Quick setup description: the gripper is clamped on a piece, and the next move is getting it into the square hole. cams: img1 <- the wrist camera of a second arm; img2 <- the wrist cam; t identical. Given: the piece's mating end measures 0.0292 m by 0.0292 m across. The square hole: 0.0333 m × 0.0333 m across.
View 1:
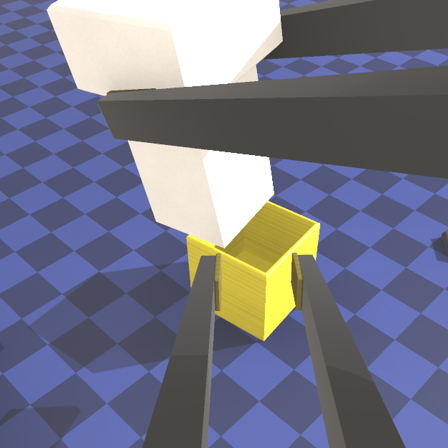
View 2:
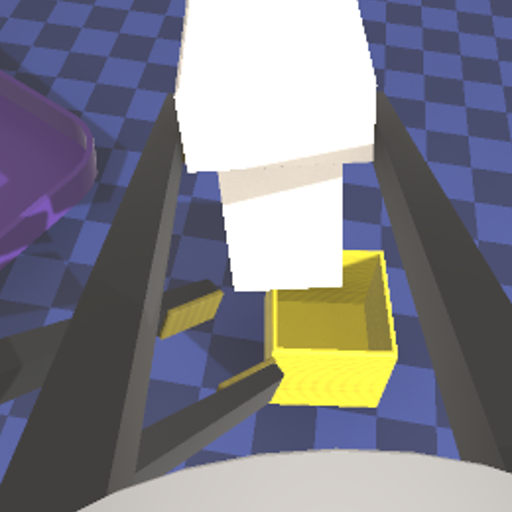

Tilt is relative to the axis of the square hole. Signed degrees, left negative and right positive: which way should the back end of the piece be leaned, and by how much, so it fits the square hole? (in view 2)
+8°

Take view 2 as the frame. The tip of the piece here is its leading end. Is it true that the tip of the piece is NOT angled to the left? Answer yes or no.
yes

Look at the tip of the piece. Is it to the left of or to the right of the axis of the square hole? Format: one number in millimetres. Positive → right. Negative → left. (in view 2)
-16.0

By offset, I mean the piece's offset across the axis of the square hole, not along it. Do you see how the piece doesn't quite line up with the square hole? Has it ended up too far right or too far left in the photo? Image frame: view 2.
It's ended up too far left.

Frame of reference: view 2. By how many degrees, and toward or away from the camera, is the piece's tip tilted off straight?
4 degrees, toward the camera.

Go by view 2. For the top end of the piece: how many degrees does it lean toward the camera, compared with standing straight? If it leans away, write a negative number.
-4°

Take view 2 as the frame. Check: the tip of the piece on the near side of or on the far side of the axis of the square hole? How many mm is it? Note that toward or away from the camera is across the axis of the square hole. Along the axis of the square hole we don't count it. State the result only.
2.3 mm to the far side

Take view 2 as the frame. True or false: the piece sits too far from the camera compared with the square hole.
True

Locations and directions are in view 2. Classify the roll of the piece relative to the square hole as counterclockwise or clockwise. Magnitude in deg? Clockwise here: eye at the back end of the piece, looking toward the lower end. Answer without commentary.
1° counterclockwise

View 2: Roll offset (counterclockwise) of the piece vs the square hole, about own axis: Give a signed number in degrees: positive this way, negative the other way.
1
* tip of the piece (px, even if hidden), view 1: (215, 210)
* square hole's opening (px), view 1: (254, 229)
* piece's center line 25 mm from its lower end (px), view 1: (201, 149)
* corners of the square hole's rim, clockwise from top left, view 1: (191, 235), (244, 192), (315, 223), (265, 272)
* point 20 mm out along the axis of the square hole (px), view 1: (255, 185)
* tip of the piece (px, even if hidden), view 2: (285, 250)
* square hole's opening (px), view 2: (331, 298)
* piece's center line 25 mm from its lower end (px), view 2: (281, 189)
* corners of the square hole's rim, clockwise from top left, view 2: (275, 249), (379, 253), (393, 352), (277, 347)
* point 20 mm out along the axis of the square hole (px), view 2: (340, 260)
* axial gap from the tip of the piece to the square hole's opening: 15.9 mm
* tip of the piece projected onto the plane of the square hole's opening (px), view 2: (281, 279)
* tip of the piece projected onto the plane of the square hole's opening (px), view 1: (217, 245)
